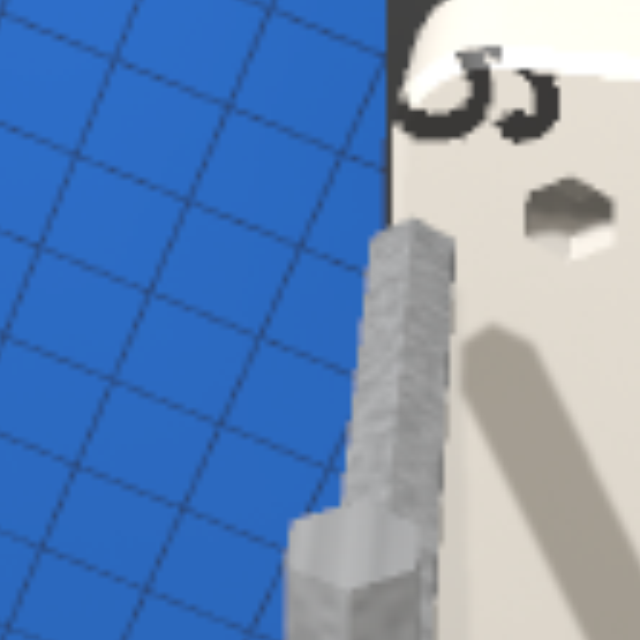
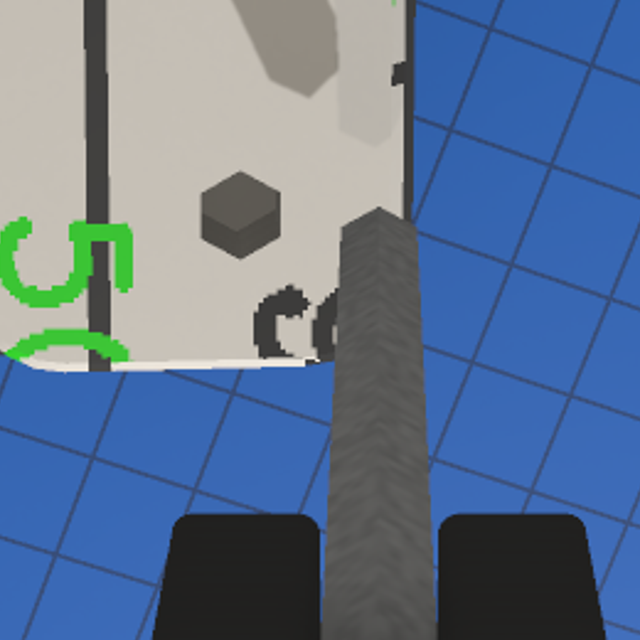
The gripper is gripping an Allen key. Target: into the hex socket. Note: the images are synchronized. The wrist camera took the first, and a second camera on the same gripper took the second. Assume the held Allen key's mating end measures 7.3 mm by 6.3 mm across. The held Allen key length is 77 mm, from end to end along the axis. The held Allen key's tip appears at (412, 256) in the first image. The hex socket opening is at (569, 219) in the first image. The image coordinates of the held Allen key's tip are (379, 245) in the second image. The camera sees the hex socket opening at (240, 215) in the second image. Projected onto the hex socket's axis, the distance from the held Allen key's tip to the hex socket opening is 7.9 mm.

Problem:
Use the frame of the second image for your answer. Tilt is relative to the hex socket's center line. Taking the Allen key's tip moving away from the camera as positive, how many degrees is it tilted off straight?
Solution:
-3°

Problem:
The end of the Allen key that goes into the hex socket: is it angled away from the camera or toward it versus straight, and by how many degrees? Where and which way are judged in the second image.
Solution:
Toward the camera, 3°

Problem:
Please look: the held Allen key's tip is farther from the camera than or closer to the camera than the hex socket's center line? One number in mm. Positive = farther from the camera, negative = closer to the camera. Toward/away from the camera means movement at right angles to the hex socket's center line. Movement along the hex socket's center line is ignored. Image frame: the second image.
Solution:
3

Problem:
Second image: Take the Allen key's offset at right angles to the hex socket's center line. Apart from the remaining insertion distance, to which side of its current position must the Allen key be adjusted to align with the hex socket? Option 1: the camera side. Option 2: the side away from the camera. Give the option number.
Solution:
1

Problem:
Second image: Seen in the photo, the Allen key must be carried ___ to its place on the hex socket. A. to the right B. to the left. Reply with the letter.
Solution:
B

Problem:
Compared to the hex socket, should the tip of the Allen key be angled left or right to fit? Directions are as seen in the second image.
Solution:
Left.

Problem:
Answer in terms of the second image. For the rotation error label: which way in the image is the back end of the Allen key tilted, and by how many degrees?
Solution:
Left, 7°
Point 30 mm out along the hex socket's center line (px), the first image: (529, 459)
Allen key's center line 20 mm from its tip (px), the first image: (400, 401)
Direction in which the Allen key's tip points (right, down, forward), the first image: [0.03, -0.32, 0.95]
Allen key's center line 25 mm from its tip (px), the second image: (379, 371)
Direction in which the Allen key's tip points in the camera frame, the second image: [0.00, -0.25, 0.97]
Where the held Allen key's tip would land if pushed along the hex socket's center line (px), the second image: (369, 219)
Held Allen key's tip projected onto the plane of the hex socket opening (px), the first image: (427, 200)
